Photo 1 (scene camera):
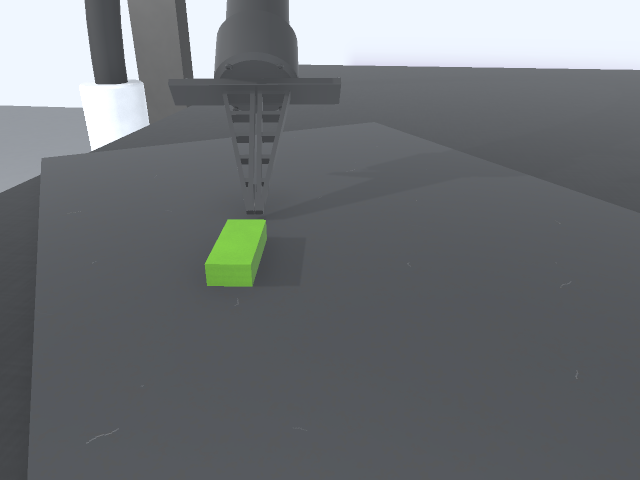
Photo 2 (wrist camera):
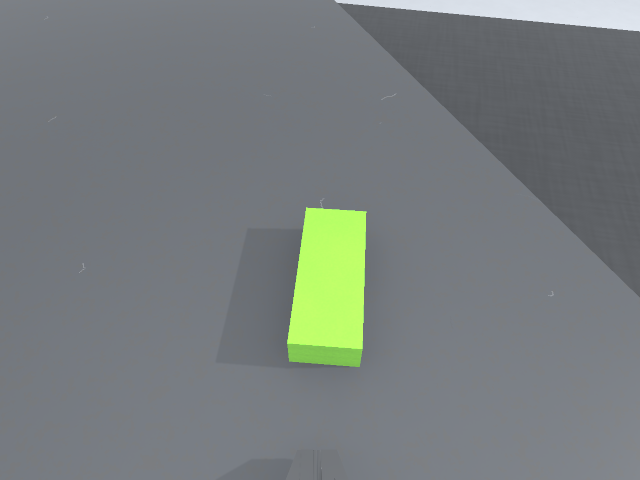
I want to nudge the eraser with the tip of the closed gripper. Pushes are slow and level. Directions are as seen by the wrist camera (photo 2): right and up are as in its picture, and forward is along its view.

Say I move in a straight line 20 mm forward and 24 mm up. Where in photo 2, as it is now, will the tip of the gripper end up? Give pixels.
(316, 347)

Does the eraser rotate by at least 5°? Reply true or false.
false

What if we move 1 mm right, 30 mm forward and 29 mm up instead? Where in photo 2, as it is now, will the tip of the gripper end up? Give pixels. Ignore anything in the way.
(321, 323)
